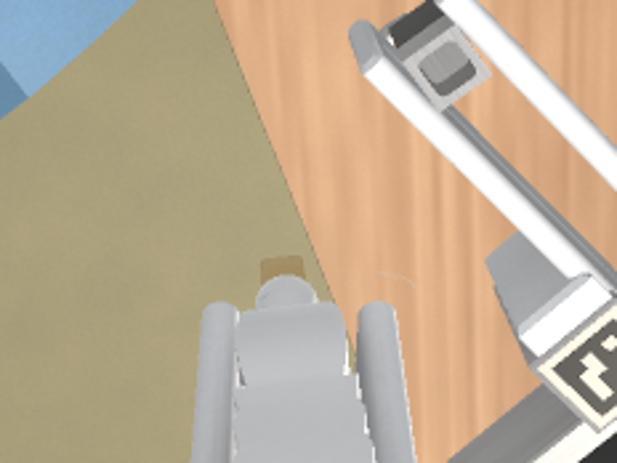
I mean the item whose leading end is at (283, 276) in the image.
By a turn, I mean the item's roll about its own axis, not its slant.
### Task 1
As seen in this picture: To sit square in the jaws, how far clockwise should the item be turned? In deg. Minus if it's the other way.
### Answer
6
